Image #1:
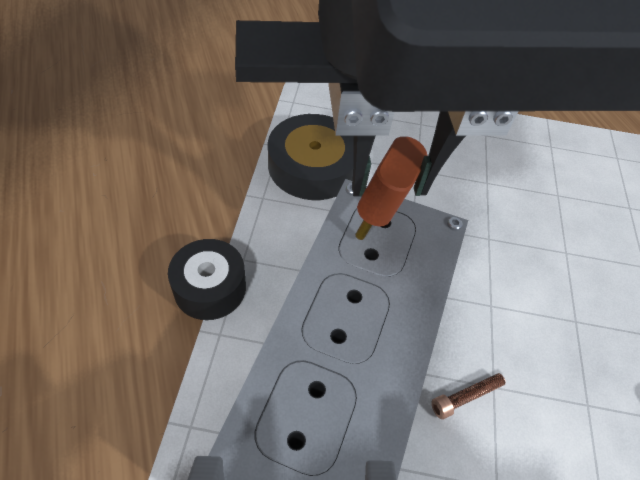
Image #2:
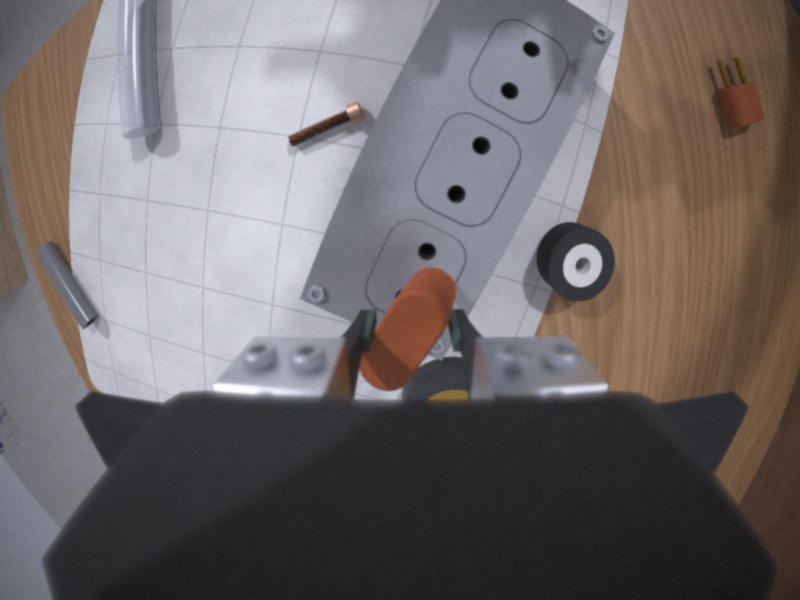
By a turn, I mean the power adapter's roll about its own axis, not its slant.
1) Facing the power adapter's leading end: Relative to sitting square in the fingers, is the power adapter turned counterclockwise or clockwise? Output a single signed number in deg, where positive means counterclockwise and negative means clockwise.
30.4

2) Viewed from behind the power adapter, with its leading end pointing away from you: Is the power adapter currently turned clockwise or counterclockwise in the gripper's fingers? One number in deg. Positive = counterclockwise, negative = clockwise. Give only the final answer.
-30.4

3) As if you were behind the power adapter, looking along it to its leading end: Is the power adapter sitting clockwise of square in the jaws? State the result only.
Yes
